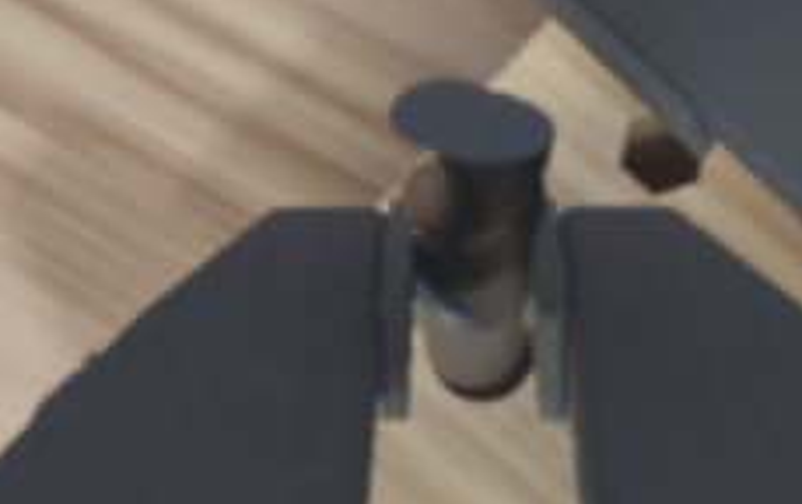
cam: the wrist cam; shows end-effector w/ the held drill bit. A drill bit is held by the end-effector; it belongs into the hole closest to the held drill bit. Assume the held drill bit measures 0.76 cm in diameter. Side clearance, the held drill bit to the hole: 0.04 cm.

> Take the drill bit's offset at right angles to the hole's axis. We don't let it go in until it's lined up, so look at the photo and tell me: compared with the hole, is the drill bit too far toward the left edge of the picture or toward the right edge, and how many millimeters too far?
Toward the left edge, 0.6 mm
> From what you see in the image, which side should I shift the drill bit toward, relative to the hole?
The right
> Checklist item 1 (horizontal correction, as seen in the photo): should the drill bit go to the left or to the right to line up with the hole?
Right
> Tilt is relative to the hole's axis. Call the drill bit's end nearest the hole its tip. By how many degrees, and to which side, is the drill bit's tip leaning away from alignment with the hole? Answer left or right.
2.4 degrees, left
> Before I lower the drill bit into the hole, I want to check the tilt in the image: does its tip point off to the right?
No
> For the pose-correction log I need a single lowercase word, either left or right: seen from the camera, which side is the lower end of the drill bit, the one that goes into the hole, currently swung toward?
left
